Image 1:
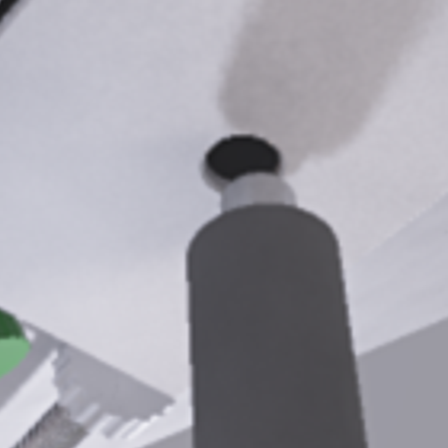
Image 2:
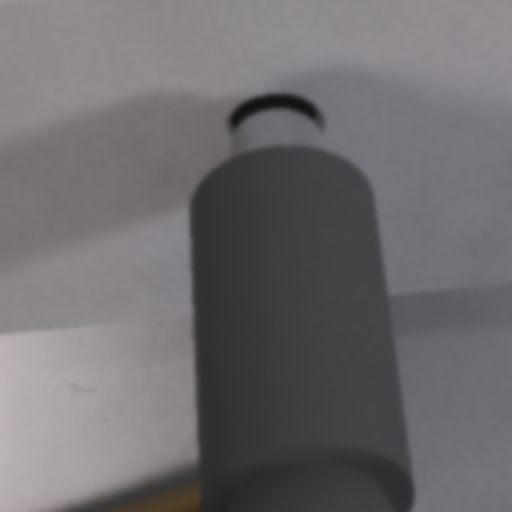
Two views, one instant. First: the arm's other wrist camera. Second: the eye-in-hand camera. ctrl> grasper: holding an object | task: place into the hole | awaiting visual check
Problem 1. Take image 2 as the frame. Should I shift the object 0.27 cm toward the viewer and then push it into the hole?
Not yet. That move goes the wrong way. Tilt the object's back end 5 deg away from the viewer, pivoting on its tip. Shift the object 0.27 cm away from the viewer. Then guide it straight in.
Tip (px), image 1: [257, 199]
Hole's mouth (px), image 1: [242, 166]
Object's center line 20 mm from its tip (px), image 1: [268, 319]
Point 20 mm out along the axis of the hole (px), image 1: [241, 278]
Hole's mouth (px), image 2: [273, 127]
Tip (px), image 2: [275, 141]
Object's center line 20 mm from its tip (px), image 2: [288, 286]
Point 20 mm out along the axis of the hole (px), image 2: [288, 276]
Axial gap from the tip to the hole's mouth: 0.42 cm
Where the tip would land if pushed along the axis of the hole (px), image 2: [272, 111]
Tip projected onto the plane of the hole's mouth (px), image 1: [257, 177]

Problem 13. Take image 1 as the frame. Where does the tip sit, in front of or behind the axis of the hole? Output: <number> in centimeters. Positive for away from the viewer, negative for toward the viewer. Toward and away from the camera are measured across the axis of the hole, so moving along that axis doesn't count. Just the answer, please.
0.18
